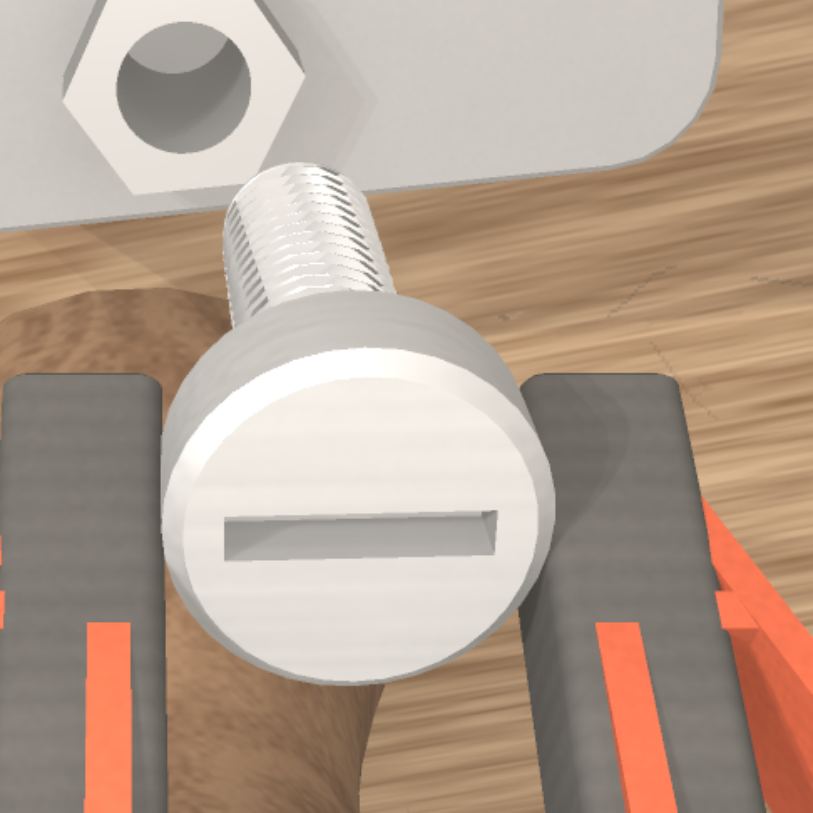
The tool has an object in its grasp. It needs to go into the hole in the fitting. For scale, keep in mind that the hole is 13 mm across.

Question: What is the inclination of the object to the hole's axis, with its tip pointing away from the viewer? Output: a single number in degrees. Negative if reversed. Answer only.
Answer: 0
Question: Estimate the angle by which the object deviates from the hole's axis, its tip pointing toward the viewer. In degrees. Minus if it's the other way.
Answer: 0
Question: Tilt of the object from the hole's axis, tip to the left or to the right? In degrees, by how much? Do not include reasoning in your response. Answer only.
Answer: 1 degree right
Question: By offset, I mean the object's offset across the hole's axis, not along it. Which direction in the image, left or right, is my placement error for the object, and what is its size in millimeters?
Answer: Right, 7 mm
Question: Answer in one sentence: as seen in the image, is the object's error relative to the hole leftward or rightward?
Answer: Its error is rightward.
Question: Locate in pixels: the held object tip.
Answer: (296,229)
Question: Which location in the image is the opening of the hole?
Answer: (183,88)
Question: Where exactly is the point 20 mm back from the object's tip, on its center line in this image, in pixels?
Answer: (319,338)
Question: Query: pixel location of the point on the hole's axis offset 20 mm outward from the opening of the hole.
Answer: (193,158)
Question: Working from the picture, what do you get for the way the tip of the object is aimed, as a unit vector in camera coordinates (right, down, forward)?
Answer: [0.00, -0.50, 0.87]
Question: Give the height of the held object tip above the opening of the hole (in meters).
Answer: 0.039
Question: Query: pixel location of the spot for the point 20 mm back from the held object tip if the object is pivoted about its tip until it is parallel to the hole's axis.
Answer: (323,335)
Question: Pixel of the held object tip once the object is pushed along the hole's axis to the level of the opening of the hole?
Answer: (259,81)
